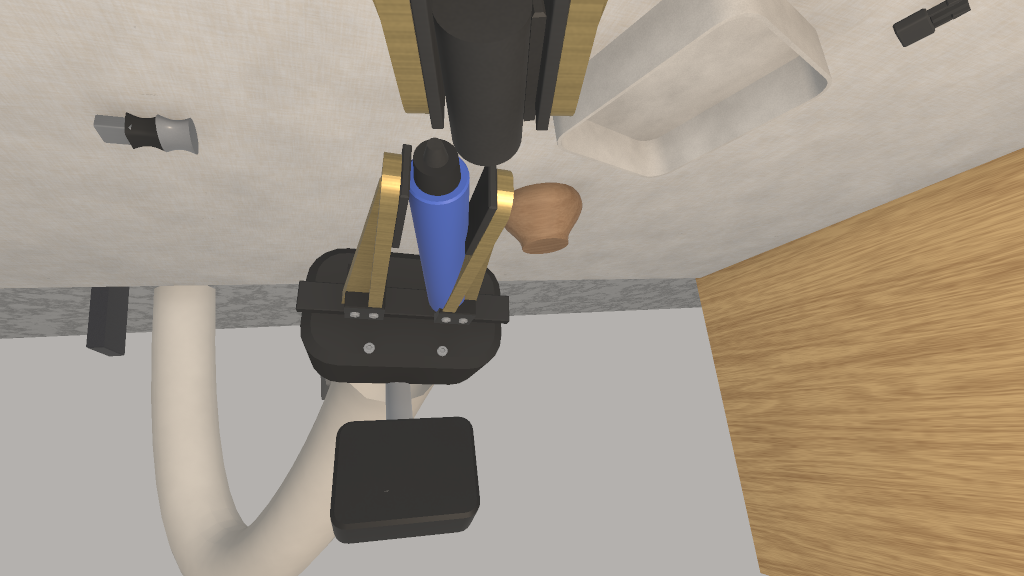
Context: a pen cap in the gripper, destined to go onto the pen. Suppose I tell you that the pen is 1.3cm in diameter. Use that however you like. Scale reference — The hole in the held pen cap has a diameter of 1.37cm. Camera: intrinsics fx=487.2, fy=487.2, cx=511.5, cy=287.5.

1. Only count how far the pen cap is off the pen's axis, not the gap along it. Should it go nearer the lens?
No
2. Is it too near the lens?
Yes
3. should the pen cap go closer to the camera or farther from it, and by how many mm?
farther from the camera, 1.4 mm
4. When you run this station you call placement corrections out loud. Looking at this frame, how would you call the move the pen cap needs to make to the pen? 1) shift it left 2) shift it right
1
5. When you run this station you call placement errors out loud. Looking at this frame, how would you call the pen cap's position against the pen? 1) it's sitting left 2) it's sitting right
2
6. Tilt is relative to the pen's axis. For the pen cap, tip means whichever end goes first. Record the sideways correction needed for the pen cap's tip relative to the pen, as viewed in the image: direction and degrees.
Left, 4°
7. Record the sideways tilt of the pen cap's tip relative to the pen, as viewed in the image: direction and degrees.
Right, 4°
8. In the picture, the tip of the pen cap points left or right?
right
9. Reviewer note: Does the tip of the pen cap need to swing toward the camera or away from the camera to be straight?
The tip needs to swing 3° toward the camera.
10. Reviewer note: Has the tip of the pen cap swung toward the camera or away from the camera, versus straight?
The tip has swung 3° away from the camera.
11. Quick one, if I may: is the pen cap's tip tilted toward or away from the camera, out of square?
Away
